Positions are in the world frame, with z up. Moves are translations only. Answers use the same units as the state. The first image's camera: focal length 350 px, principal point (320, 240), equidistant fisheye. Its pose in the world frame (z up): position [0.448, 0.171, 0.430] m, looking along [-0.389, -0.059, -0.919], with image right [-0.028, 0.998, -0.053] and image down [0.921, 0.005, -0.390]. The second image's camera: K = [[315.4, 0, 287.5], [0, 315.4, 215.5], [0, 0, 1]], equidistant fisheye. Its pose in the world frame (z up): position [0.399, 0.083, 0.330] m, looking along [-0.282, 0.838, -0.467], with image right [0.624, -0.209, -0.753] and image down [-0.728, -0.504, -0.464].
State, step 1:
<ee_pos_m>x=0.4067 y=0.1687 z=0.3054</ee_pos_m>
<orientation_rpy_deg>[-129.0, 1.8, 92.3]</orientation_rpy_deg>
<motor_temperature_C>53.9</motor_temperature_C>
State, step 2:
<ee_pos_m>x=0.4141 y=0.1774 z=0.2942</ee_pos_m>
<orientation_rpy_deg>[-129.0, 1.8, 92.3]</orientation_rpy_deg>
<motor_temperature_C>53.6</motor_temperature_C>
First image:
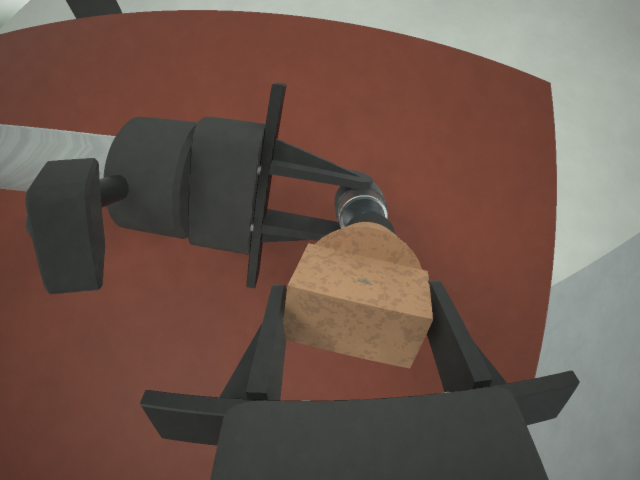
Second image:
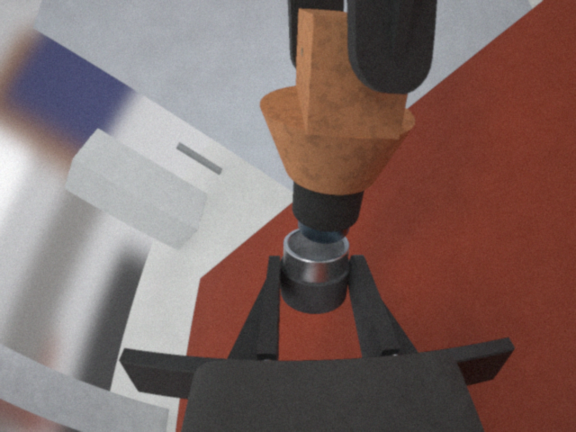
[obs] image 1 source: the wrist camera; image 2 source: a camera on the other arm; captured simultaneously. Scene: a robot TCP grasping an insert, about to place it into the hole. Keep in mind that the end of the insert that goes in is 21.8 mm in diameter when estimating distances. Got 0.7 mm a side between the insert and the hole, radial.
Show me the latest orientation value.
[-129.0, 1.8, 92.3]

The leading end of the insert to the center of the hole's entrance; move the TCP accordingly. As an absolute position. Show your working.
Now at x=0.4141 y=0.1774 z=0.2942
Move by x=-0.0060 y=-0.0041 z=0.0001
x: 0.4141 - 0.0060 = 0.4081
y: 0.1774 - 0.0041 = 0.1733
z: 0.2942 + 0.0001 = 0.2943
So: x=0.4081 y=0.1733 z=0.2943

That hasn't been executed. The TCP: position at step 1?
x=0.4067 y=0.1687 z=0.3054

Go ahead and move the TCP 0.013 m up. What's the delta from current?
x=0.0000 y=0.0000 z=0.0130
